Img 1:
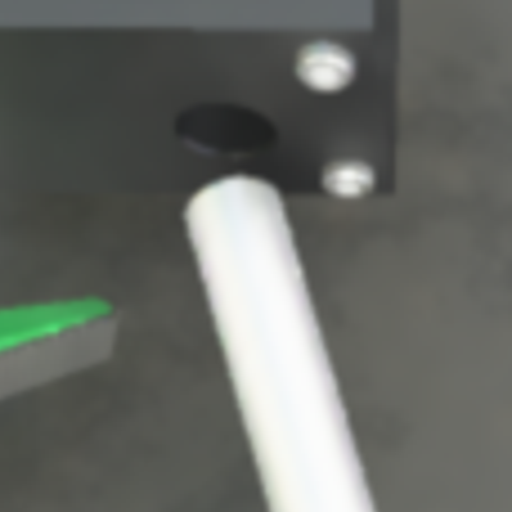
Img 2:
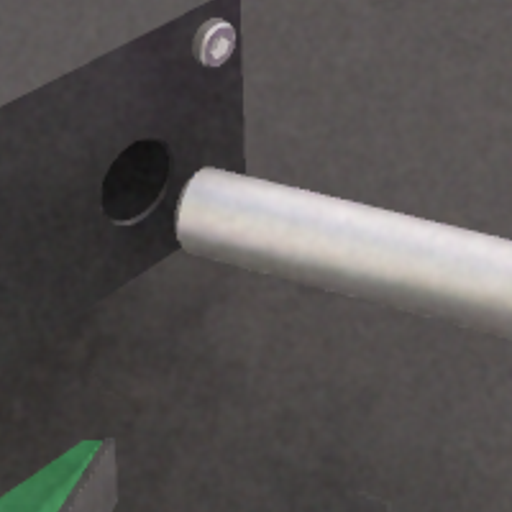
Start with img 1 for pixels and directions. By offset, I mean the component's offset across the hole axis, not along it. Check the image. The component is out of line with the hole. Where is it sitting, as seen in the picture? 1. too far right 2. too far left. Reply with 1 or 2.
1
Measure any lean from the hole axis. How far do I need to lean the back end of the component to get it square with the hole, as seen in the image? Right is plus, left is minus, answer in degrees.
-17°
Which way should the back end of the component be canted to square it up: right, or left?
It should be canted left.
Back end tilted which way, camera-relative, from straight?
Toward the camera.
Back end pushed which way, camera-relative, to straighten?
Away from the camera.
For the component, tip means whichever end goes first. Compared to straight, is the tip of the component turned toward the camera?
No
